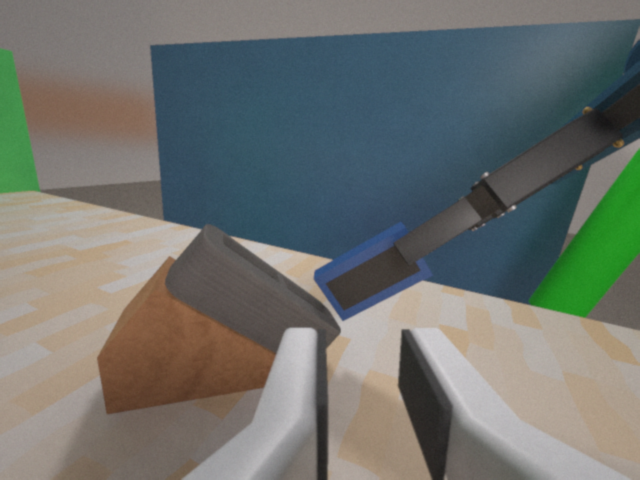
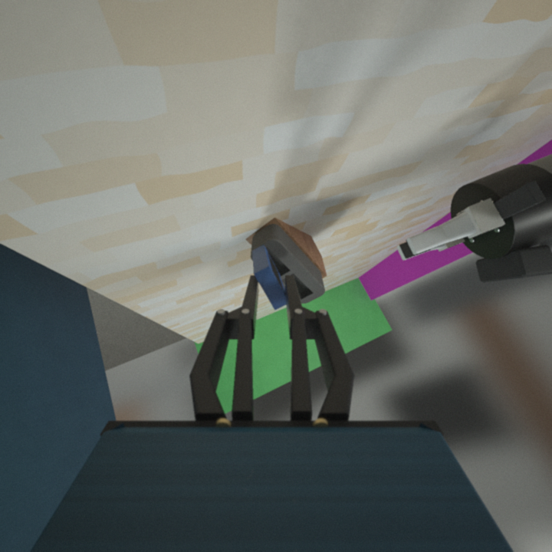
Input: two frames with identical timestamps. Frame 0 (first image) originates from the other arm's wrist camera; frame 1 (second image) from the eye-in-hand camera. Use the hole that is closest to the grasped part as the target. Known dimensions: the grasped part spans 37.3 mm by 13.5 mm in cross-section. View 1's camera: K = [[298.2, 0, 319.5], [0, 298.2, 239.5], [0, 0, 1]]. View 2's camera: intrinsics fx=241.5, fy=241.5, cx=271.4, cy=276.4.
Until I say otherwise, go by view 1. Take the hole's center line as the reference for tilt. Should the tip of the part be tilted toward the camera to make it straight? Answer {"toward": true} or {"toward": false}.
{"toward": true}
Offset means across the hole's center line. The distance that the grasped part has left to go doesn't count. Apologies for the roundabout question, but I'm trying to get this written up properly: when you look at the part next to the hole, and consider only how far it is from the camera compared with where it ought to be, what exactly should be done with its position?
Move it closer to the camera
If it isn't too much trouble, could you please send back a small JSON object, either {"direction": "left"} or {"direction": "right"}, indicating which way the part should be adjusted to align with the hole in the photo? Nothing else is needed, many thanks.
{"direction": "left"}
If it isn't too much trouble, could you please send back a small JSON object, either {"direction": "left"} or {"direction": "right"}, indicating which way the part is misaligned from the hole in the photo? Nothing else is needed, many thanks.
{"direction": "right"}
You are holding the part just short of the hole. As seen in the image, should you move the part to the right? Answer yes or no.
No
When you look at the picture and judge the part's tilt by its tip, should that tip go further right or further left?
The tip should go further right.
